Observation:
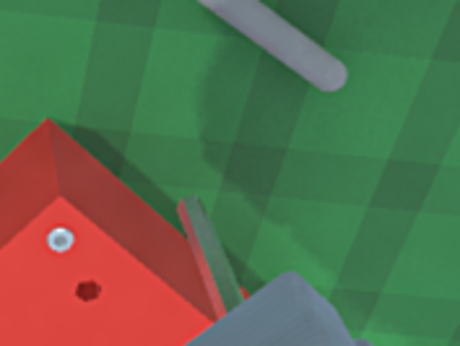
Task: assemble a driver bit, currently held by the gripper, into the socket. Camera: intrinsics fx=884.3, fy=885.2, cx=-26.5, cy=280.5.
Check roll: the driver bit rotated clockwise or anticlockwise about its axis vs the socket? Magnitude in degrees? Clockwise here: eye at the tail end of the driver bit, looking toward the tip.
Can't tell exactly from this view: somewhere between 15° clockwise and 16° anticlockwise. A closer look or another angle would help.
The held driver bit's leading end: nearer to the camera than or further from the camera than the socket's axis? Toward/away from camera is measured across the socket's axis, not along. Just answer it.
Nearer
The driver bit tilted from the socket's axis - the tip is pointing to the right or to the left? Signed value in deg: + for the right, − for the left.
0
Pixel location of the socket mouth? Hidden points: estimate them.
[88, 290]
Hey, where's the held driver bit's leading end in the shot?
[189, 204]
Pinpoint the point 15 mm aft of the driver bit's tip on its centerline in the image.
[210, 256]
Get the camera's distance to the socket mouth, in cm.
15.4 cm
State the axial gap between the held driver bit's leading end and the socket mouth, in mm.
2.2 mm
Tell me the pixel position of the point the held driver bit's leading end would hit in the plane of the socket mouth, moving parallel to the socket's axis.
[186, 197]
